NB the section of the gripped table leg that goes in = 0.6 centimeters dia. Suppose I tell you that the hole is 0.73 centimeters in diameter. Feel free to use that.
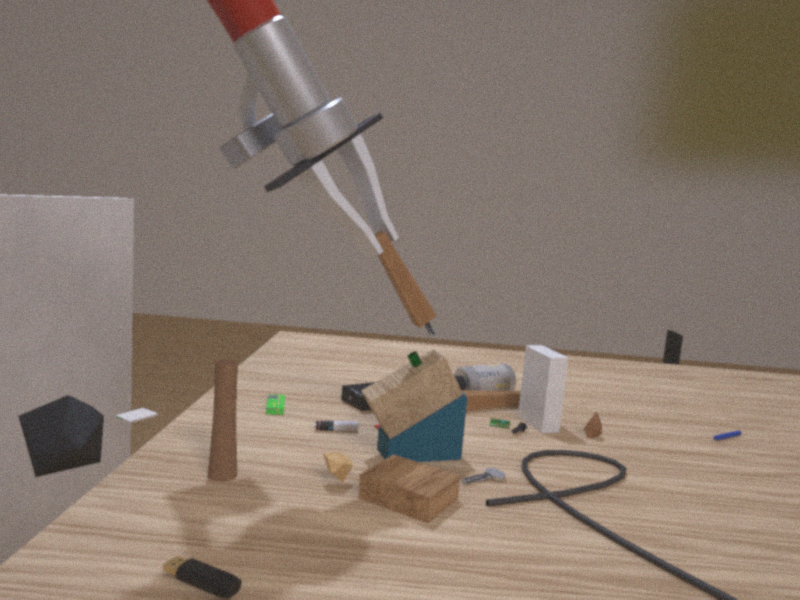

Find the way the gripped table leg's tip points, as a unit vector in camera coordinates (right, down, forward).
[0.47, 0.81, 0.35]

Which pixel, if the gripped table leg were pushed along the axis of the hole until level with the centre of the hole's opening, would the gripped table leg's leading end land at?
(433, 335)

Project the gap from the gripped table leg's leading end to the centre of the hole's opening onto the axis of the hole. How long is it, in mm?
1.8 mm

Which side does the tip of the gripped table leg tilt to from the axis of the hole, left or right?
Right

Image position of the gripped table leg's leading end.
(433, 334)

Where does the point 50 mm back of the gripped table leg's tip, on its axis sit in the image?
(408, 292)

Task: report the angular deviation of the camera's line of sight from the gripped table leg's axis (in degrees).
66°

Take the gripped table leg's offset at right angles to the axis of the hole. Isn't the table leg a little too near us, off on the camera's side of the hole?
No

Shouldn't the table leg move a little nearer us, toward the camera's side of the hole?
Yes

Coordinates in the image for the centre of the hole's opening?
(412, 354)

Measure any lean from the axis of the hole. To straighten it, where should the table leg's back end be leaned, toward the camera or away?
It should be leaned away from the camera.

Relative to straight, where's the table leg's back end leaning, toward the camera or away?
It's leaning toward the camera.
